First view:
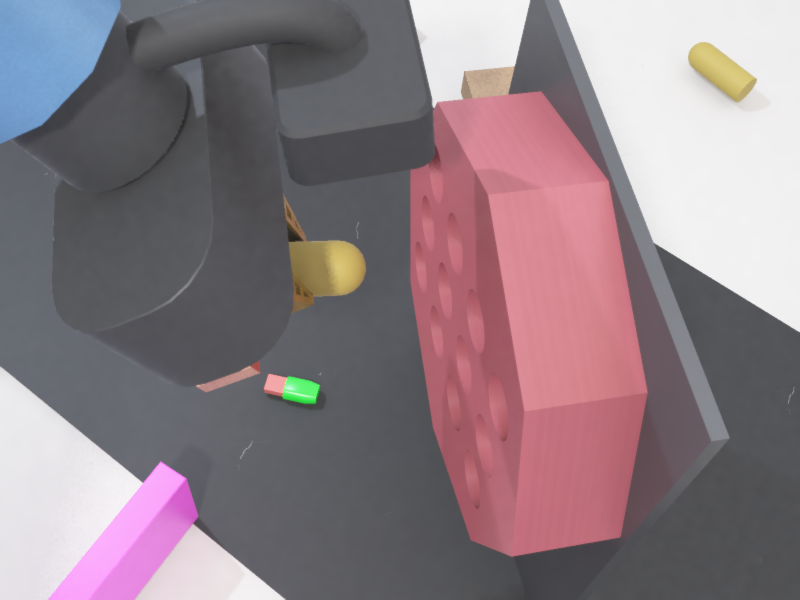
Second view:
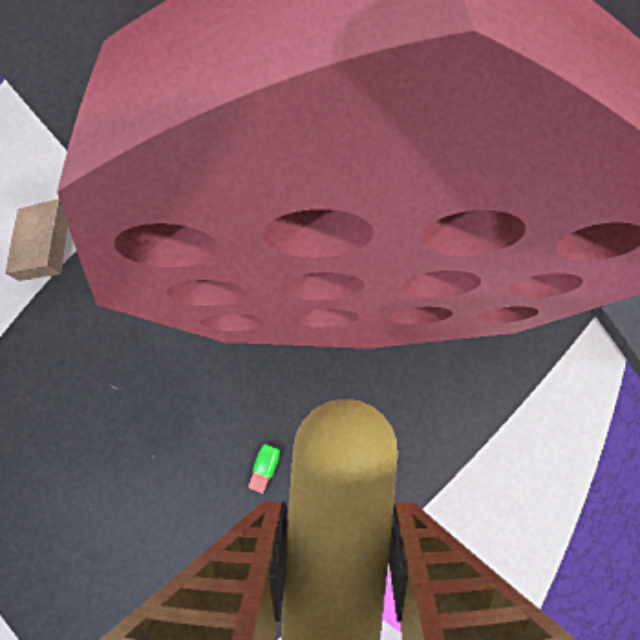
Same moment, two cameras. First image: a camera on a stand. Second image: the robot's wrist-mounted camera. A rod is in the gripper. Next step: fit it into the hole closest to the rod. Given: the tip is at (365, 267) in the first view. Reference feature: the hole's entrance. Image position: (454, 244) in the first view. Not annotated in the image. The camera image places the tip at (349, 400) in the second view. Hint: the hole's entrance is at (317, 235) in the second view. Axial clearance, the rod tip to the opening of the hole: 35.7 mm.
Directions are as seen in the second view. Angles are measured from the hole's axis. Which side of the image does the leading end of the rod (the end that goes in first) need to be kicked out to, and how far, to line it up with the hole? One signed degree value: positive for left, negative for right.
7°
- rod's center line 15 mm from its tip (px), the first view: (325, 268)
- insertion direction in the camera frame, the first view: [0.98, -0.13, 0.16]
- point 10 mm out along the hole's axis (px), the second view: (318, 278)
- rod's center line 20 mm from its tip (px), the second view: (341, 500)
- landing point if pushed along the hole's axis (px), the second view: (342, 235)
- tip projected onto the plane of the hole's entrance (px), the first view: (457, 255)

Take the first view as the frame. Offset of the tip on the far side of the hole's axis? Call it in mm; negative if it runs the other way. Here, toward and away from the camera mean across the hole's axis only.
-2.9

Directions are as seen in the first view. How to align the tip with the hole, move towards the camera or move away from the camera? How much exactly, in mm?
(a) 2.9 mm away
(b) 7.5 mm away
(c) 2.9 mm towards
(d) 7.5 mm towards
a
